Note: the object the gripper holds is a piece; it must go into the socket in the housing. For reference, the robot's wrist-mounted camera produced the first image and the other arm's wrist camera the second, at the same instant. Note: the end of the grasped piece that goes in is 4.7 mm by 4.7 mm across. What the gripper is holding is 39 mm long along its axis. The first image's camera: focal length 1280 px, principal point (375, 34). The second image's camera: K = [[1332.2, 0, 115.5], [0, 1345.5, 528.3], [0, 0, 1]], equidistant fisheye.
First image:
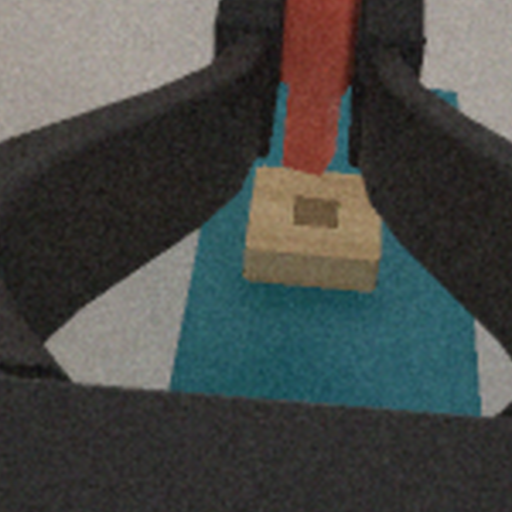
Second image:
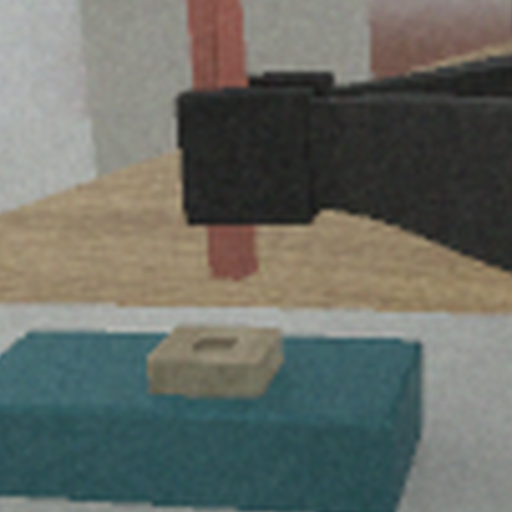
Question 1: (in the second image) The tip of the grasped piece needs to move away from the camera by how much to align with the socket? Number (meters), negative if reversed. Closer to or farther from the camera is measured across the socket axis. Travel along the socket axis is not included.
+0.0025

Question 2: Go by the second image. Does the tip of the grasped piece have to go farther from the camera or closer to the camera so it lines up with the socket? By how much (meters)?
0.0025 m farther

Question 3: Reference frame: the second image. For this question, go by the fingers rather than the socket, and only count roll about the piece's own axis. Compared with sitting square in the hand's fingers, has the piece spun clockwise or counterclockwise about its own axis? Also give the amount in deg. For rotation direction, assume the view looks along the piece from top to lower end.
Hard to tell from this view: somewhere between 29 deg clockwise and 2 deg counterclockwise. I'd look again from closer, or from another side.

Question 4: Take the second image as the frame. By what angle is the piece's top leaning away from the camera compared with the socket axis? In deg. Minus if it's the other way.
0

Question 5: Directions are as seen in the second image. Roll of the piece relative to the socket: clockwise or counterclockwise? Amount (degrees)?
Can't tell exactly from this view: probably between 21 deg clockwise and 10 deg counterclockwise. A closer look or another angle would help.
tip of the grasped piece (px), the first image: (308, 160)
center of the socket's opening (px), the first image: (316, 211)
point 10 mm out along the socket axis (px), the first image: (323, 144)
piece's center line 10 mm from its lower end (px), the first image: (315, 87)
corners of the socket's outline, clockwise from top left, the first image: (295, 195), (339, 199), (337, 228), (292, 223)
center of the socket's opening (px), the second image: (215, 343)
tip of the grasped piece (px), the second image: (234, 274)
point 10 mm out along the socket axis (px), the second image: (210, 273)
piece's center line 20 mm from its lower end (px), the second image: (223, 126)
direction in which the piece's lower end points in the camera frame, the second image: [0.09, 0.89, 0.44]
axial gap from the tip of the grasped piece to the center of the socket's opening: 0.0102 m
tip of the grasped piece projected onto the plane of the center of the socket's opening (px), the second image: (238, 347)
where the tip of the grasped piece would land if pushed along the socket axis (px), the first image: (301, 230)
